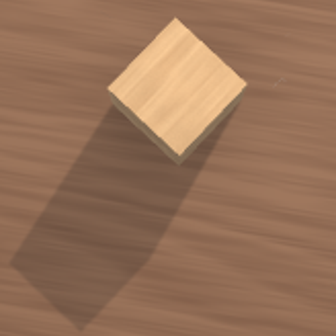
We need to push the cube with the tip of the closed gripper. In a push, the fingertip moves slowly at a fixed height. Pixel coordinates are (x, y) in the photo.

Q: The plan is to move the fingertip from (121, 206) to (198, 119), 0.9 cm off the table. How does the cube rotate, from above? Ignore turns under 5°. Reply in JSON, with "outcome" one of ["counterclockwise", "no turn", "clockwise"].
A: {"outcome": "counterclockwise"}
